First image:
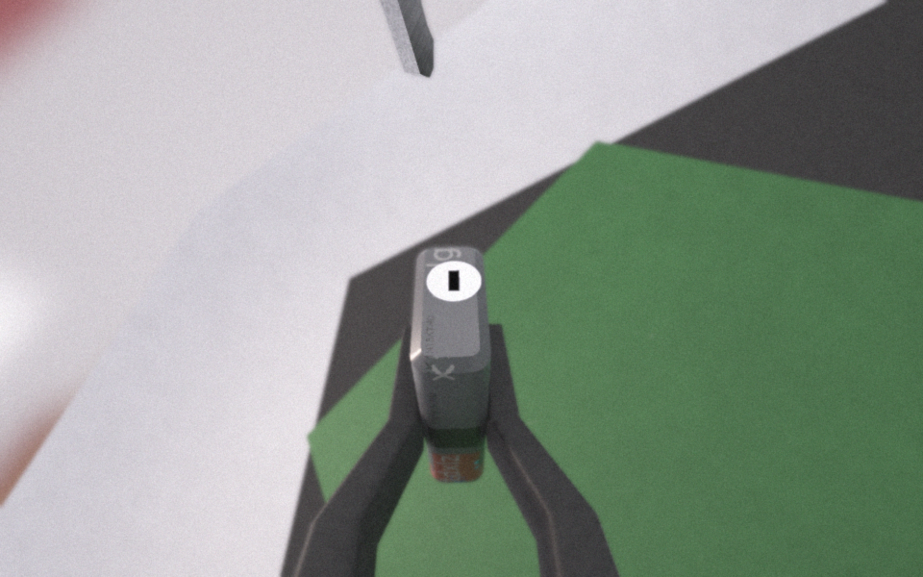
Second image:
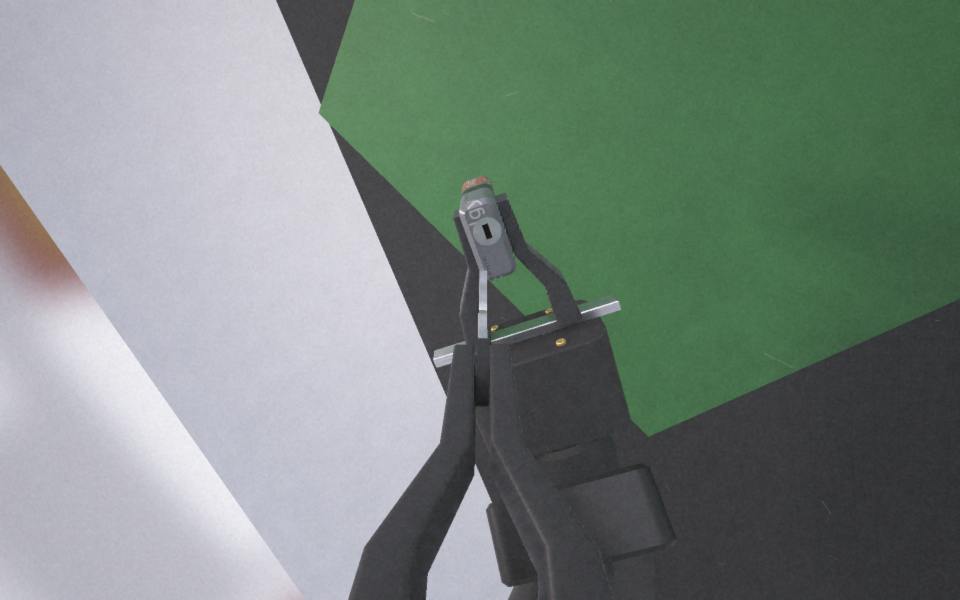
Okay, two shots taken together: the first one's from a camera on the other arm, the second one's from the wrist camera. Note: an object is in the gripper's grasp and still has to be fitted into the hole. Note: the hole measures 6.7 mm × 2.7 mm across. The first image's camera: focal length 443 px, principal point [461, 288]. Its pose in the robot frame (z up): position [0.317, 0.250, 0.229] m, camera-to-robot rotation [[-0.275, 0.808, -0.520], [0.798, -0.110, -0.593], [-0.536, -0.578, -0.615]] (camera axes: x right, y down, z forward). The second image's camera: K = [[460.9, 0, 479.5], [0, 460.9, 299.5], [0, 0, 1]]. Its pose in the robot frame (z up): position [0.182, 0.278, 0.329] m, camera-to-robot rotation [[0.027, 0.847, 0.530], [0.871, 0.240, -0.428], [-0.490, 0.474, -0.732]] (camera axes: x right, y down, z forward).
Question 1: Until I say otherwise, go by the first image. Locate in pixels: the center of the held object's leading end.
[424, 72]
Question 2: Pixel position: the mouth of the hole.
[453, 280]
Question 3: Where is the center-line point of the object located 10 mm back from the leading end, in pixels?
[406, 11]
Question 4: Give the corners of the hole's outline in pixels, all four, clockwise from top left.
[447, 270], [459, 270], [460, 291], [448, 291]
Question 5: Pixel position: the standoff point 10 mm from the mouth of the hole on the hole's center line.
[452, 248]
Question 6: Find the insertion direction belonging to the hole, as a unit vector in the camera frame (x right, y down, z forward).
[0.01, 0.67, 0.74]
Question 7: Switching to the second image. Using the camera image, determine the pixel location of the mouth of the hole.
[487, 231]
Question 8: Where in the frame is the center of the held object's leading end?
[483, 271]
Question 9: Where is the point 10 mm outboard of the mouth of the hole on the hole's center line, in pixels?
[487, 237]
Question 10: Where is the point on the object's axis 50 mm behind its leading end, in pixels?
[482, 399]
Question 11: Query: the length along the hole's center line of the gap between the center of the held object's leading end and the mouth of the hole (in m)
0.0468 m
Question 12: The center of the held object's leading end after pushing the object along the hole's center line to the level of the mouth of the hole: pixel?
[480, 235]
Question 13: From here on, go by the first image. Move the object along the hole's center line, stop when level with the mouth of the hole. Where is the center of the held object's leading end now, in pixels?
[440, 283]
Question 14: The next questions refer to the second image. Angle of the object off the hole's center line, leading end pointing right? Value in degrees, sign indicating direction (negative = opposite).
+1
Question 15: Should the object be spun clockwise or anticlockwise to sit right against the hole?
anticlockwise
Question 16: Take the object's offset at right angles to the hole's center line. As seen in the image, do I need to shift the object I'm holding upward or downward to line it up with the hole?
upward
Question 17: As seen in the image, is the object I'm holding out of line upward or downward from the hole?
downward
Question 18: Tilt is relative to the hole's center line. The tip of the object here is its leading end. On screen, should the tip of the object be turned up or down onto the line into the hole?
down
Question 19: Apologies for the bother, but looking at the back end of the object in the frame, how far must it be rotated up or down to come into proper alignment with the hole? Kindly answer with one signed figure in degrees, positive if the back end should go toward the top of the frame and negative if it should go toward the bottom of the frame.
+23°
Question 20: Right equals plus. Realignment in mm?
2.8 mm
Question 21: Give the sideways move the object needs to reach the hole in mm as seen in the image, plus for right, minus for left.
+2.8 mm
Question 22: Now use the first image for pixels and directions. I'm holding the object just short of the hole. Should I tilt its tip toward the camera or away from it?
Toward the camera.
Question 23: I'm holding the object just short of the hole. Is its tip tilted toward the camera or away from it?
Away from the camera.
